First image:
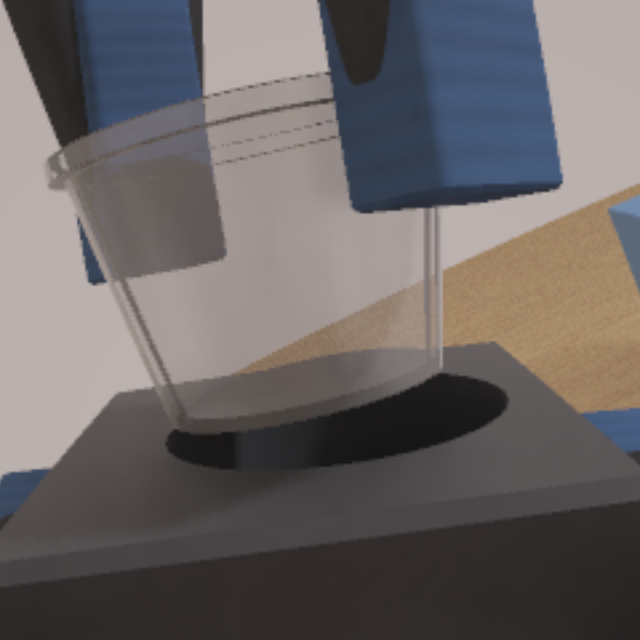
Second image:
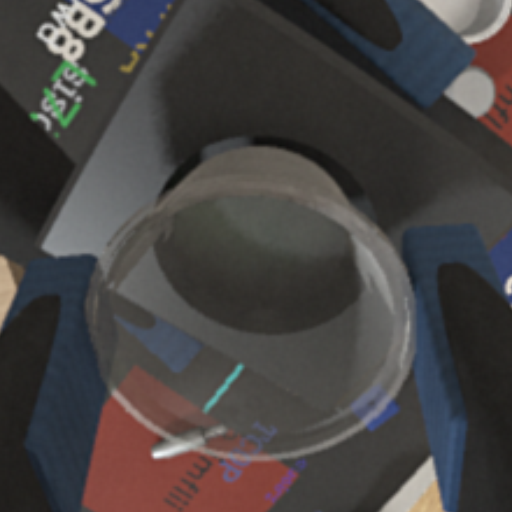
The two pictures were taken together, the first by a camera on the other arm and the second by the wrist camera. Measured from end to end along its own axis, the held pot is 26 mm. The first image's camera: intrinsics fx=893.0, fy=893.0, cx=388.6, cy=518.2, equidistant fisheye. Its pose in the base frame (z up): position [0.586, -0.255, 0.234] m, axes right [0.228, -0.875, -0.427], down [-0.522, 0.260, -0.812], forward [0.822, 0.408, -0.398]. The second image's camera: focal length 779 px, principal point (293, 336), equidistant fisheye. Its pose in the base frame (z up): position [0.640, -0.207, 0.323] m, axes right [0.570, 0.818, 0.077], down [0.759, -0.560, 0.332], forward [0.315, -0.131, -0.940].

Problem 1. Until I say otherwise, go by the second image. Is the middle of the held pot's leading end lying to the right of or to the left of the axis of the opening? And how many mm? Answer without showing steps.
0.9 mm left
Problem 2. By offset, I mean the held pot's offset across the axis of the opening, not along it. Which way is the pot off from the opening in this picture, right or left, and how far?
Left, 0.9 mm
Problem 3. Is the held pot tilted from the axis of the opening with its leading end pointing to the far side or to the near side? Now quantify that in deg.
4° to the far side
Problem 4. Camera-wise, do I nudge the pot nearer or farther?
farther
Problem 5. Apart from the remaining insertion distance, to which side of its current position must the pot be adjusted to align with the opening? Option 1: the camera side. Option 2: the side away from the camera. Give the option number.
2
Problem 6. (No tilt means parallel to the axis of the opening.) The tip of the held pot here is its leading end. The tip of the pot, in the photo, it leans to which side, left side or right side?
left
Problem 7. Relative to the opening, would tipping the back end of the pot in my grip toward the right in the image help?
No
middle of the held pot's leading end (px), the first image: (306, 389)
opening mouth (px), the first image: (336, 412)
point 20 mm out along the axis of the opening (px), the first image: (310, 212)
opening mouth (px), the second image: (263, 242)
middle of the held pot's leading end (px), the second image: (259, 233)
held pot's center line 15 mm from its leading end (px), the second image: (254, 286)
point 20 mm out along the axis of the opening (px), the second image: (246, 320)
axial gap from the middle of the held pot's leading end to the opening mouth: 3.2 mm
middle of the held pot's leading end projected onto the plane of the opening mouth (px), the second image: (261, 223)
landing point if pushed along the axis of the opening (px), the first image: (310, 421)
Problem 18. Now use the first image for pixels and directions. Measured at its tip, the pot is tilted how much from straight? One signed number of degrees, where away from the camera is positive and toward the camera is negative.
-2°
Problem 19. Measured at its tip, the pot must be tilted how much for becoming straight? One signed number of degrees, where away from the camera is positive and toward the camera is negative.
+2°
